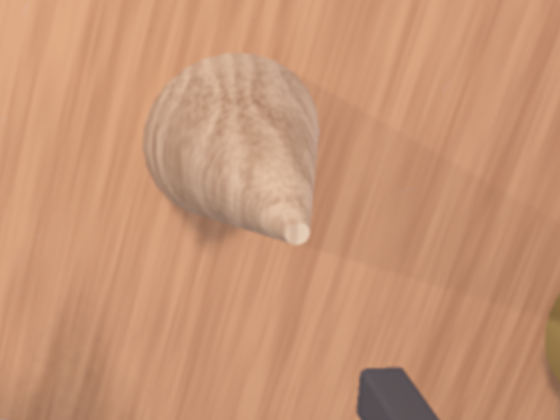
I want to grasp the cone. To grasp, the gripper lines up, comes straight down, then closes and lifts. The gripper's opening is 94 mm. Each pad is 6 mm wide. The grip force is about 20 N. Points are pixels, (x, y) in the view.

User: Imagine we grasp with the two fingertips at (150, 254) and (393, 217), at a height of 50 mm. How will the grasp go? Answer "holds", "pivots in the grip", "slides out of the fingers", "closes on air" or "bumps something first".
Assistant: slides out of the fingers
